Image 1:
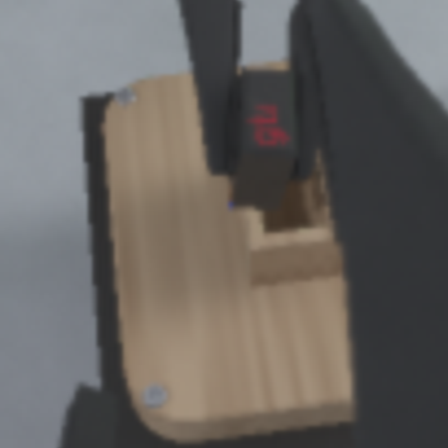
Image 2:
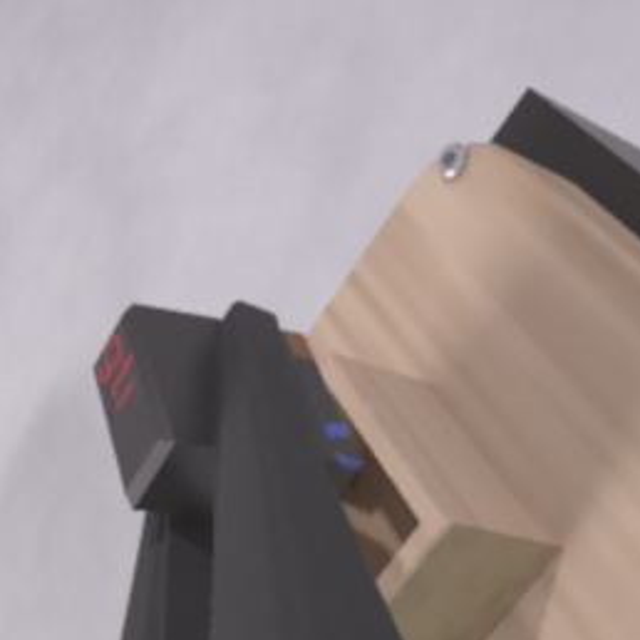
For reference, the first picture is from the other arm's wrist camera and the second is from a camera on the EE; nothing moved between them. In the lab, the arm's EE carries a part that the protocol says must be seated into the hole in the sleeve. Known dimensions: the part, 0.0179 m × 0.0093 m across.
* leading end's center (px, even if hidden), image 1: x=252, y=169
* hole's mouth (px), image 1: x=286, y=181
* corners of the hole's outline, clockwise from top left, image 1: x=248, y=141, x=308, y=133, x=326, y=224, x=264, y=232
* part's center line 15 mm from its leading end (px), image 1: x=263, y=129
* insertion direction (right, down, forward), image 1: [0.05, 0.54, 0.84]
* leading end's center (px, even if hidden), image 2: x=317, y=427
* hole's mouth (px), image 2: x=338, y=493
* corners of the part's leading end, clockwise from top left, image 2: x=309, y=347, x=362, y=464, x=325, y=512, x=277, y=395
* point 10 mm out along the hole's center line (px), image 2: x=267, y=477
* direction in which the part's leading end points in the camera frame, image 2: [0.86, 0.18, 0.47]
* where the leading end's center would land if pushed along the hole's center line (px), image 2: x=370, y=441
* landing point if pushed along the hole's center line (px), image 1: x=252, y=189
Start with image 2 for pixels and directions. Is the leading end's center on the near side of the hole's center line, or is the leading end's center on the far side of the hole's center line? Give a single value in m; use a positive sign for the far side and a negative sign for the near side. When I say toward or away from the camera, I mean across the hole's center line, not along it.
-0.003
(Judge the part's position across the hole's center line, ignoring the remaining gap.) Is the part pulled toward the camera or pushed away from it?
pulled
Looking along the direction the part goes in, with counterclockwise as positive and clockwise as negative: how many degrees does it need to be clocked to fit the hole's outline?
8°
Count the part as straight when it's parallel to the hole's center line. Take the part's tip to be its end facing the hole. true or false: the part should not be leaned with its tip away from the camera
false
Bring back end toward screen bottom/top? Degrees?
Toward screen top, 6°
